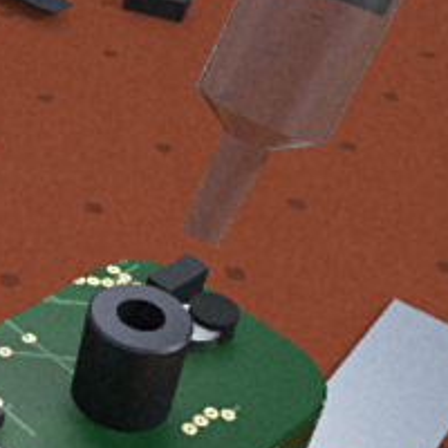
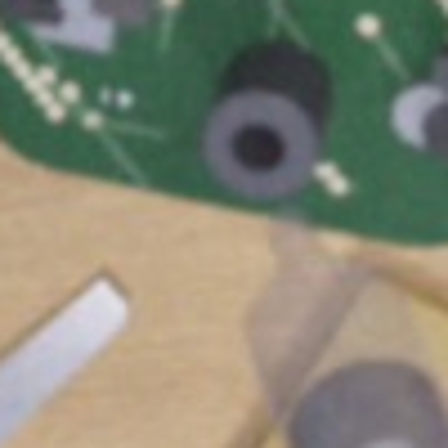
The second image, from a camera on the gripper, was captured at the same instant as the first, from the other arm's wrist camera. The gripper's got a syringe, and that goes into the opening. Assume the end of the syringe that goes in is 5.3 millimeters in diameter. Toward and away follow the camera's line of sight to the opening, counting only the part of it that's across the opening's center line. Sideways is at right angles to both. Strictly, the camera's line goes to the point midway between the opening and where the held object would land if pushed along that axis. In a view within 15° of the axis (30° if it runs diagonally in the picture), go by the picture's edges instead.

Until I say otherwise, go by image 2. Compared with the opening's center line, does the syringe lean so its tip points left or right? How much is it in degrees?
left, 21°
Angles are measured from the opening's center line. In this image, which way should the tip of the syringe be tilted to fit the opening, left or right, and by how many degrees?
Right, 21 degrees
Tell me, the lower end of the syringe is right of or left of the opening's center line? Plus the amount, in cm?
right, 0.50 cm
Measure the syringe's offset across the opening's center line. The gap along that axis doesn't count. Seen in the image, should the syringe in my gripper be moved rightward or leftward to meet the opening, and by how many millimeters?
Leftward, 5.0 mm
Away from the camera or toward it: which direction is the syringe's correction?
Toward the camera.
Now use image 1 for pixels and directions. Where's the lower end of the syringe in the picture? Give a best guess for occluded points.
(199, 235)
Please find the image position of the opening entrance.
(141, 314)
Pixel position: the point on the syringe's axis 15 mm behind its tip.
(262, 110)
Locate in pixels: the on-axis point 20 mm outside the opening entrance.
(178, 166)
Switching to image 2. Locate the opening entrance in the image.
(258, 147)
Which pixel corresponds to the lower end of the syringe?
(287, 225)
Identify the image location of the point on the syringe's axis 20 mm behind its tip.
(339, 357)
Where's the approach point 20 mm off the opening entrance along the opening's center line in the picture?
(220, 256)
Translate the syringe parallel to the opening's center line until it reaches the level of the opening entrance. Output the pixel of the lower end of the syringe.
(303, 173)
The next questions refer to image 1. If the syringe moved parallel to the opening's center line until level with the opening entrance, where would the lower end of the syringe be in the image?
(180, 306)
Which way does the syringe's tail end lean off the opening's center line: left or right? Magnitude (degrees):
right, 11°
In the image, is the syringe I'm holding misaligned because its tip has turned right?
No
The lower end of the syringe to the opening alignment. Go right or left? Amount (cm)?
left, 0.39 cm
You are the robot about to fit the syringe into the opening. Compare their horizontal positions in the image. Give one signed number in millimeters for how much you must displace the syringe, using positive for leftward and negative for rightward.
+3.9 mm
